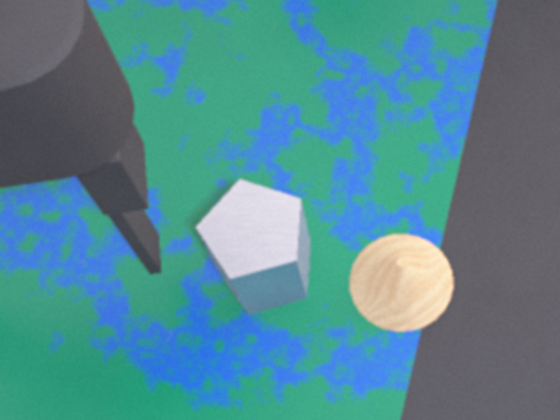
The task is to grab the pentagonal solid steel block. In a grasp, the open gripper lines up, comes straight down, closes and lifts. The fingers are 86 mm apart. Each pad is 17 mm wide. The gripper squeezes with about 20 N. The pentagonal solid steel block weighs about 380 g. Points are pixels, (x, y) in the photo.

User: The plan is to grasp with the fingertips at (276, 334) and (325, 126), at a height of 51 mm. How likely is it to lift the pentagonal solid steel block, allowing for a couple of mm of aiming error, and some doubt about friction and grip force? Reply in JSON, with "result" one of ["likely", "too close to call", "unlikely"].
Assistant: {"result": "unlikely"}
